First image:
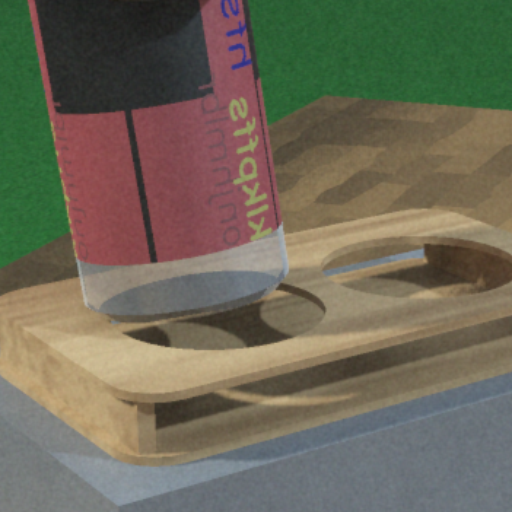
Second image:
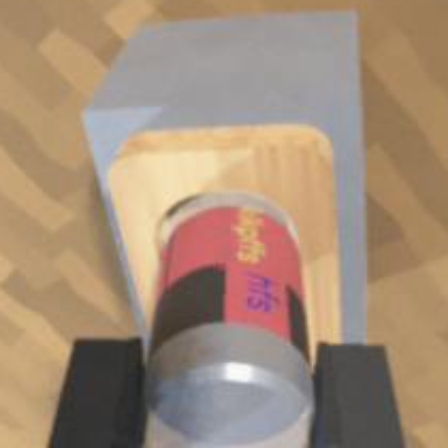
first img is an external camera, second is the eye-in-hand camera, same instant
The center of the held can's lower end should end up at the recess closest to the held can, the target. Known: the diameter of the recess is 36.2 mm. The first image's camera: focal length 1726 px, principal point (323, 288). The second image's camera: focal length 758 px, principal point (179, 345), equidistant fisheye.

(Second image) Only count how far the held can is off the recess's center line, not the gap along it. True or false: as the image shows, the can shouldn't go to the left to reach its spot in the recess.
False
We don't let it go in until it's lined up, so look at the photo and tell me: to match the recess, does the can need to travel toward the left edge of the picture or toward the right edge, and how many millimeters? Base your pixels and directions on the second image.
Toward the left edge, 2.4 mm
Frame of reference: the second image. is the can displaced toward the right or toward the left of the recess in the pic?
toward the right
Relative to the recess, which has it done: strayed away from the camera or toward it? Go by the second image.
toward
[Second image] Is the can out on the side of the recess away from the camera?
No
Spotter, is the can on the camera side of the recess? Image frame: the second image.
Yes
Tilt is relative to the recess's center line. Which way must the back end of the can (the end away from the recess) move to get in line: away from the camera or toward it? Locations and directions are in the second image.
Away from the camera
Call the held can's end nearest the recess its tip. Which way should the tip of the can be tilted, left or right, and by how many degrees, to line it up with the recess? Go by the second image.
Right, 6 degrees
